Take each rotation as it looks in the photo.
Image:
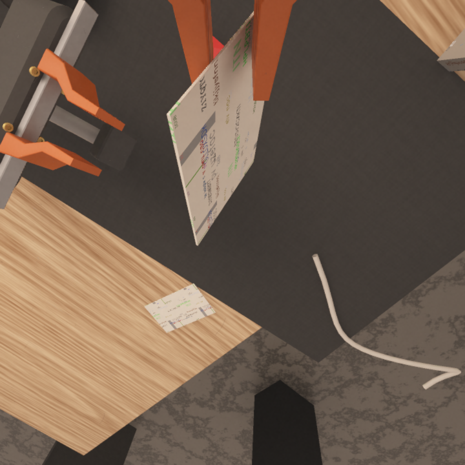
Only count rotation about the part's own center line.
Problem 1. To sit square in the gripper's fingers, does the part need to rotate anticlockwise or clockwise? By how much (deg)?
Anticlockwise, 30 deg
